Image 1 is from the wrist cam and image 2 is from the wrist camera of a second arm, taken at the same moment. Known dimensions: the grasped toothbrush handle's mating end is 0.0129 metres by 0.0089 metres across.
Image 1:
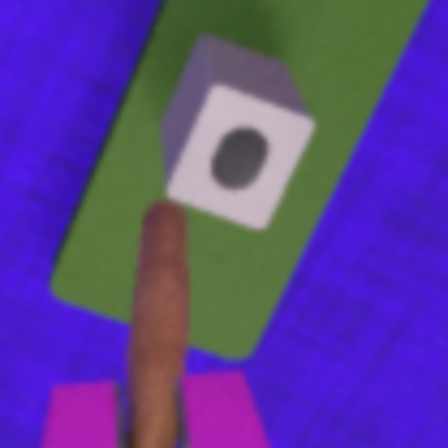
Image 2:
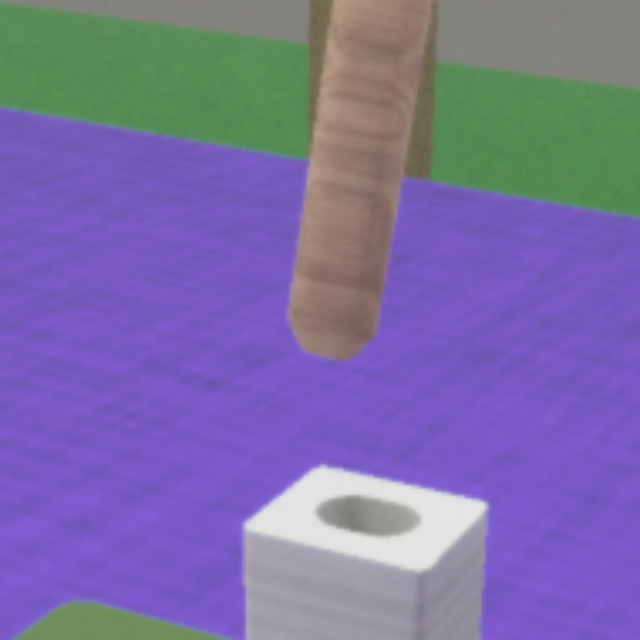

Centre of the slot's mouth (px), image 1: [239, 159]
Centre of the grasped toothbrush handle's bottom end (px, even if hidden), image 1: [164, 224]
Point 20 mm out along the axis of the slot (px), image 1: [249, 196]
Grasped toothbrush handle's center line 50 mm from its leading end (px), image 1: [159, 316]
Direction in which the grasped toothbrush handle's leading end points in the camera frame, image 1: [0.08, -0.23, 0.97]
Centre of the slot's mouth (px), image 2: [368, 515]
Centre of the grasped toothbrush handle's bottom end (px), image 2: [327, 352]
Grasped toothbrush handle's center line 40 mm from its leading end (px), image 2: [372, 67]
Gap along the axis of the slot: 17.5 mm
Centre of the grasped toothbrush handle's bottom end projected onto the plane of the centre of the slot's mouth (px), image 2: [326, 463]
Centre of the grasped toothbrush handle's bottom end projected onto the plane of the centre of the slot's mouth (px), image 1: [161, 190]

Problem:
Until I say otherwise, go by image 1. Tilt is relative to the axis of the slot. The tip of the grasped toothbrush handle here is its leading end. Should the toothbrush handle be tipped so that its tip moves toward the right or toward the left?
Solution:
Its tip should move toward the left.

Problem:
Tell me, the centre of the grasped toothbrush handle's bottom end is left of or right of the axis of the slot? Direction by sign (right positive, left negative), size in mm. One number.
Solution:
-17.7

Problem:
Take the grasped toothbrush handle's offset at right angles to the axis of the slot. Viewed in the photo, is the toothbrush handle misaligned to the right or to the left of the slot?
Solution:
Left

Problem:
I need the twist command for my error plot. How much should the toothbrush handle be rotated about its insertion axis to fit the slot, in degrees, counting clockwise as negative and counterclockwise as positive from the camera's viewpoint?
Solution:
-14°

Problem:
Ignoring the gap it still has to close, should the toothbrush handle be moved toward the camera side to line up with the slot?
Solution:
Yes

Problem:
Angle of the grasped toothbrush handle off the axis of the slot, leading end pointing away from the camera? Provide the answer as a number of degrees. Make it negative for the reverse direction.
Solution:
8

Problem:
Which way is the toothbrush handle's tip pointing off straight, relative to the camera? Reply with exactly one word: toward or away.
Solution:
away

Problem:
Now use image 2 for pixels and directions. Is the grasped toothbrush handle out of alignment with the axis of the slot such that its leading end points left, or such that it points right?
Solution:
Left

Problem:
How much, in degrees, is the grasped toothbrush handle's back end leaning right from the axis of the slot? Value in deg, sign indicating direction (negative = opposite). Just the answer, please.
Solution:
8
